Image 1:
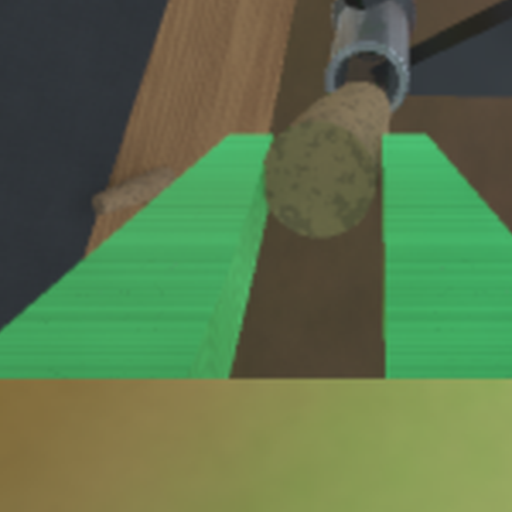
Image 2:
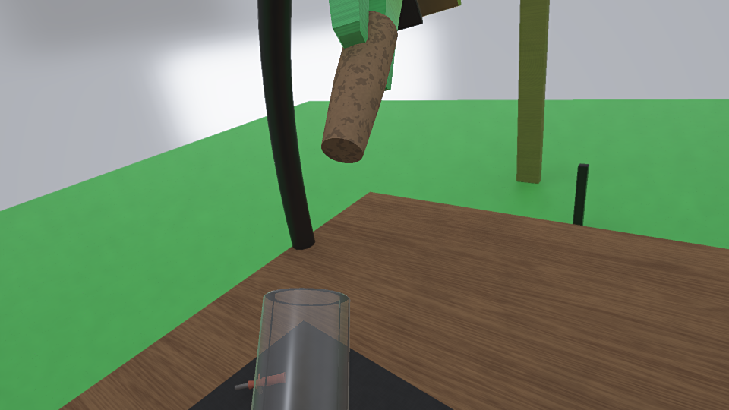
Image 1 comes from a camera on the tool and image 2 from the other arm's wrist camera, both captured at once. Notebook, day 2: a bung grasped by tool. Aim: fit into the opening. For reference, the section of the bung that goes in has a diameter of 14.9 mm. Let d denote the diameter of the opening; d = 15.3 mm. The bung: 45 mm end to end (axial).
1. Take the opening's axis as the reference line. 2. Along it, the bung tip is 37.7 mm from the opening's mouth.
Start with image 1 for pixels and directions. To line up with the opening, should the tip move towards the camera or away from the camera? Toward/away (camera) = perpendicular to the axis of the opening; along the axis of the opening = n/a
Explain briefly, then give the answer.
Image 1: tip at [360, 111], opening at [366, 82]
Image 2: tip at [342, 151], opening at [307, 297]
Let g be the gap along the axis, d the offset away from image 1's camera, and s the offset to the right in image 1
s ≈ -0.6 mm
In image 1 it looks 5.5 mm out along the axis: 0.34 g + 0.94 d = 5.5
In image 2 it looks 37.7 mm out along the axis: 0.98 g - 0.12 d + 0.17 s = 37.7
Solving: g = 37.6 mm, d = -7.8 mm
Answer: away
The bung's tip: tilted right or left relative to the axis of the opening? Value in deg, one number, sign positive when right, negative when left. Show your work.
Tip at [360, 111]
30 mm back along its center line: [335, 151]
If it were straight, that would be at [351, 184]
The difference has a component of 20.0 px left
At about 6.54 px/mm, that's 20.0 / 6.54 = 3.1 mm
Its tail end leans asin(3.1 / 30) = 6° that way, so its tip points right
Answer: 6
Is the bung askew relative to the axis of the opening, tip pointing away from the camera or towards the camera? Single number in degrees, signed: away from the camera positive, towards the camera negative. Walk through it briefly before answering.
Tip at [360, 111]
30 mm back along its center line: [335, 151]
If it were straight, that would be at [351, 184]
The difference has a component of 29.4 px towards the camera
At about 6.14 px/mm, that's 29.4 / 6.14 = 4.8 mm
Its tail end leans asin(4.8 / 30) = 9° that way, so its tip points away from the camera
Answer: 9
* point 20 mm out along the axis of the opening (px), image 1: [363, 114]
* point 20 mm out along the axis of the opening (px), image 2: [312, 217]
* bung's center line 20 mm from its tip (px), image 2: [357, 93]
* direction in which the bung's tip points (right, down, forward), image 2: [-0.19, 0.88, -0.44]
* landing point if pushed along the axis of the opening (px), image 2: [338, 295]
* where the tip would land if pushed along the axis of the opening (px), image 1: [367, 50]
